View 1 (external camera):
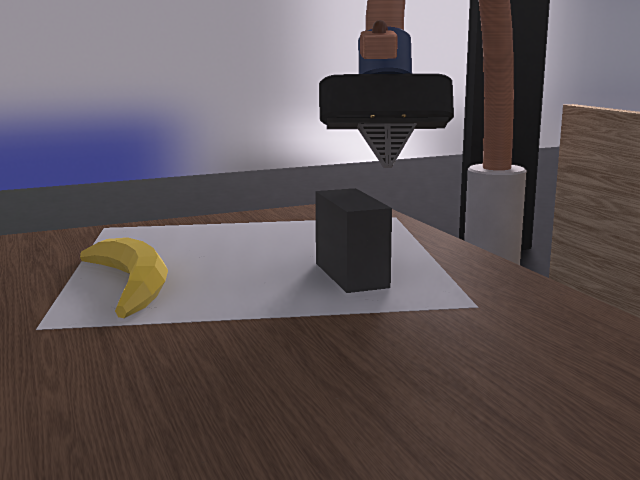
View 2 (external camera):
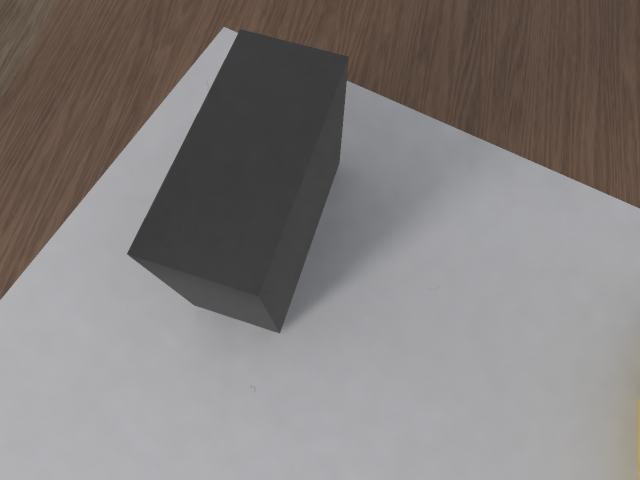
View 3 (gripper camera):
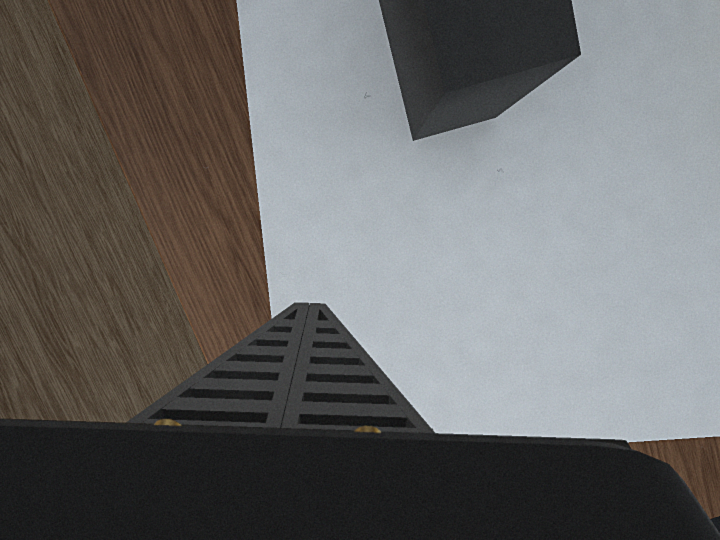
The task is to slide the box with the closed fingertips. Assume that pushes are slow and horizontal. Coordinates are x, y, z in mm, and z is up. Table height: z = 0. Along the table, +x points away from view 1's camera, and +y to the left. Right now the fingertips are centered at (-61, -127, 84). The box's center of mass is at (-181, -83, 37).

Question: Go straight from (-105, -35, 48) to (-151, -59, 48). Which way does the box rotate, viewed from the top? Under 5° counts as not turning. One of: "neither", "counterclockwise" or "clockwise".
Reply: neither
